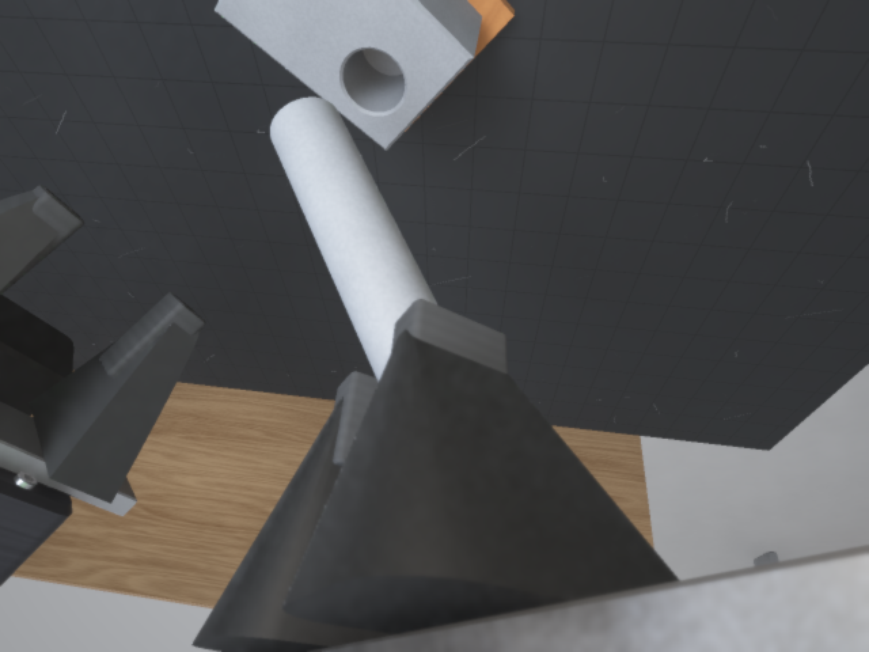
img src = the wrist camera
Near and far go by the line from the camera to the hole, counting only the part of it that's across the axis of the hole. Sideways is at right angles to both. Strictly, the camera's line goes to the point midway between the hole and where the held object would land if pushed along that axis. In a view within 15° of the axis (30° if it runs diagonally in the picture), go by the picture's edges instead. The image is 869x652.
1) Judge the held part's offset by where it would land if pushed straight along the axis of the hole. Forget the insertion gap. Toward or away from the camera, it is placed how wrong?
Too much toward the camera
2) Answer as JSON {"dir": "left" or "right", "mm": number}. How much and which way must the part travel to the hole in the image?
{"dir": "right", "mm": 9.6}
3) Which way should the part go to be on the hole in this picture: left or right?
right
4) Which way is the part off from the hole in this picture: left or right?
left
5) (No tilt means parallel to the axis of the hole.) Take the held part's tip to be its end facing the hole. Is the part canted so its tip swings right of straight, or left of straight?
Left
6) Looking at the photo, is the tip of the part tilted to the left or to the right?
To the left.
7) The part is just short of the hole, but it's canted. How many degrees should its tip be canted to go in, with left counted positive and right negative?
-37°
